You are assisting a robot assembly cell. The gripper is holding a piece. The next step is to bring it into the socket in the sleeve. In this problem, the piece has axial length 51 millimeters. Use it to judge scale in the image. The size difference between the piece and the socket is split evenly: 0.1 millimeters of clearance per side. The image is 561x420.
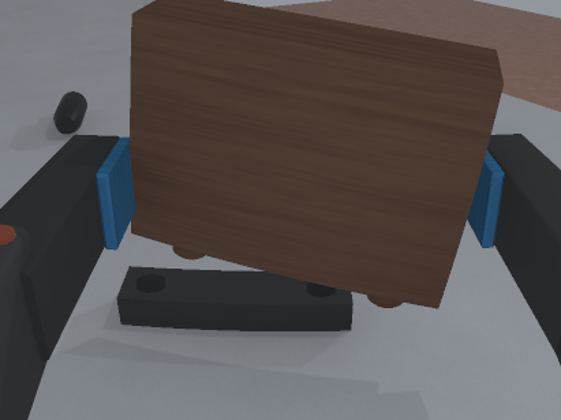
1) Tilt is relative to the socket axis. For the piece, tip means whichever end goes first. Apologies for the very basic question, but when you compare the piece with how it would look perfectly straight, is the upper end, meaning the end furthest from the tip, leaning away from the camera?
No
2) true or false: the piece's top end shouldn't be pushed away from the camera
false
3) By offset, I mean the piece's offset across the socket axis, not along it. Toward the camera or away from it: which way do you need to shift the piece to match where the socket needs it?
Away
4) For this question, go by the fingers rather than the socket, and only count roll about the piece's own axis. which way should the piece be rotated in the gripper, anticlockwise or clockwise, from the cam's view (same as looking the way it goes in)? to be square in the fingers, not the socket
anticlockwise
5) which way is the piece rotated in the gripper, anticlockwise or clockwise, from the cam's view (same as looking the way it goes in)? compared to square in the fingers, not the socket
clockwise
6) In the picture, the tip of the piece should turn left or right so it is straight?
right
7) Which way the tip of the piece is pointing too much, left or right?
It points too much to the left.
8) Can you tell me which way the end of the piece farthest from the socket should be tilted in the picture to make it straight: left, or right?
Left
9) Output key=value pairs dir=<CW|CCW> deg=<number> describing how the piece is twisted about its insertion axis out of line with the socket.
dir=CW deg=14
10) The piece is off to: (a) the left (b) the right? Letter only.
b
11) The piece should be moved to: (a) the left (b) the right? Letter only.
a
